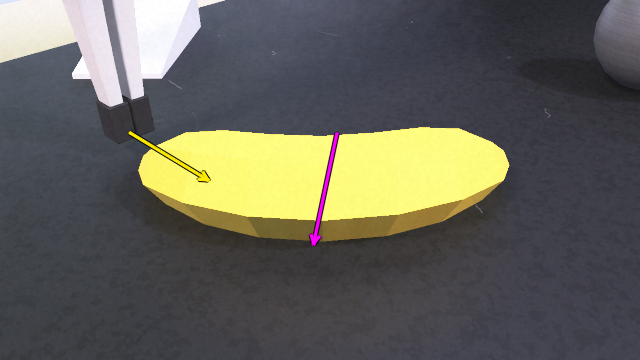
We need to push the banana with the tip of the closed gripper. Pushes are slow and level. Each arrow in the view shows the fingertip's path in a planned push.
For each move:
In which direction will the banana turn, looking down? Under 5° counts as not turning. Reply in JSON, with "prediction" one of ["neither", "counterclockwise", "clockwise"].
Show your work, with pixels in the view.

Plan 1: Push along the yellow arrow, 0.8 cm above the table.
Center of mass: (322, 179)
Path: (130, 132) to (207, 179)
Looking along the push, its line passes 2.1 cm right of the center of mass.
Pushing on the right turns it counterclockwise.
Answer: {"prediction": "counterclockwise"}
